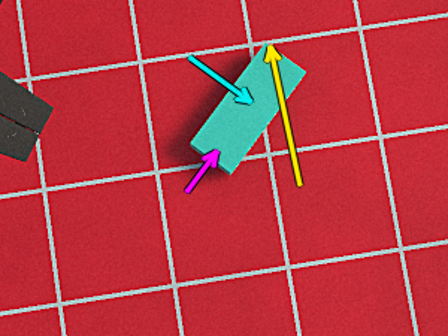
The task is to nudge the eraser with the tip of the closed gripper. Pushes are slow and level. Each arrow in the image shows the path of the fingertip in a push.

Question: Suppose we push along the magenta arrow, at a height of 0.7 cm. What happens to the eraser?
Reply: It slides along with almost no turn.
